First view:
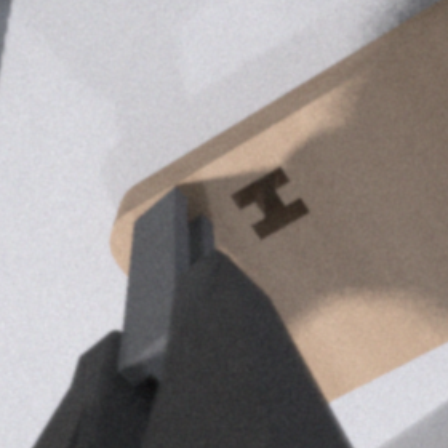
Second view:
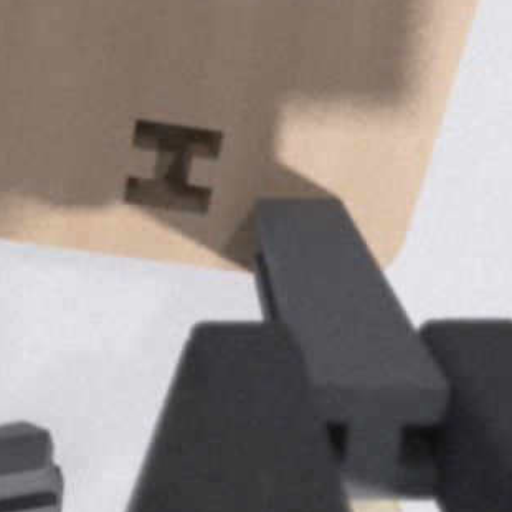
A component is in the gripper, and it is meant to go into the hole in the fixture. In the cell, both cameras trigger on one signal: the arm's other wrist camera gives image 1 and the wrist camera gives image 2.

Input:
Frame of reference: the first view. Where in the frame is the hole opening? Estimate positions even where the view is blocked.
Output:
[270, 203]
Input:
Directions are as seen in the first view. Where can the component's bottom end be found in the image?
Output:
[173, 222]
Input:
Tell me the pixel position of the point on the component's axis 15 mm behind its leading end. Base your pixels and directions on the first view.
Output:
[173, 260]
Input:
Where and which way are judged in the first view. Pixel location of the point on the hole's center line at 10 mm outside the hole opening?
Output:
[272, 227]
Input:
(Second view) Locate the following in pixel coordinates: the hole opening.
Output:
[172, 168]
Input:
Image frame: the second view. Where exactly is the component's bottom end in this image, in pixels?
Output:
[296, 237]
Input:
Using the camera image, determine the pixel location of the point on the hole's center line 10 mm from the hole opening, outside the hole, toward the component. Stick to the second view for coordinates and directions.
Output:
[176, 195]
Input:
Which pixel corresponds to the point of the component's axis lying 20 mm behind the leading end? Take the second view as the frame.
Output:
[319, 301]
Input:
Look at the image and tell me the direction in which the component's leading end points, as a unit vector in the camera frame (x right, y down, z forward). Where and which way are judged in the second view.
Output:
[0.05, -0.41, 0.91]
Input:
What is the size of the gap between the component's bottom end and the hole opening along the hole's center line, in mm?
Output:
1 mm
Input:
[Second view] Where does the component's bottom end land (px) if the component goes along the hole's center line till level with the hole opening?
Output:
[295, 236]
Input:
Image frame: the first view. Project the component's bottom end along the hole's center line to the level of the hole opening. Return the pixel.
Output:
[173, 221]
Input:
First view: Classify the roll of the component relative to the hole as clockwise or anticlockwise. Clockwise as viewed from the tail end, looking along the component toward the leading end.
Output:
Anticlockwise
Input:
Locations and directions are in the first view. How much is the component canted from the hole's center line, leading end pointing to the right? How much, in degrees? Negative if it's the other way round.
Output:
-3.6
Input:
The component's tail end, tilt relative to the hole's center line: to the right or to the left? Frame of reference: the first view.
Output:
Right
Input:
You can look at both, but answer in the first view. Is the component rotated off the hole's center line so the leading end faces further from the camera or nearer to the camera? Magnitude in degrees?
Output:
Nearer, 0.2°
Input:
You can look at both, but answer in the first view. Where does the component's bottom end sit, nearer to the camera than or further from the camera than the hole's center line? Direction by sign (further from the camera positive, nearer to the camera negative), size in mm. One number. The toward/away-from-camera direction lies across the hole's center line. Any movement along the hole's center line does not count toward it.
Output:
+4
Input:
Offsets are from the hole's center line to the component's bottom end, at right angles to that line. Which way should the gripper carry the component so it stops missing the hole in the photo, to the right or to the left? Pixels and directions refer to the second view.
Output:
It should carry it to the left.
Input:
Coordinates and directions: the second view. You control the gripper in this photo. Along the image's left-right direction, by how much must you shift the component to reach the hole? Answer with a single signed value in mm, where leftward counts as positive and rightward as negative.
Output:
+12 mm
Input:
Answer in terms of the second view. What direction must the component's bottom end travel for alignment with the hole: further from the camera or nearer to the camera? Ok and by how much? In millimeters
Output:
Nearer, 13 mm
